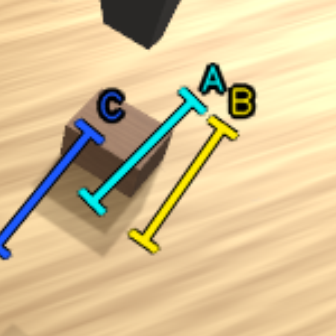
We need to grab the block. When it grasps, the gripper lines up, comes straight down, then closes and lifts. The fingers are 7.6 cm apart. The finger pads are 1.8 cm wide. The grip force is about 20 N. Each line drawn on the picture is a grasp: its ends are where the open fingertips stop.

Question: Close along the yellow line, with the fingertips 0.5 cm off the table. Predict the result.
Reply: The fingers miss it, and close on air.
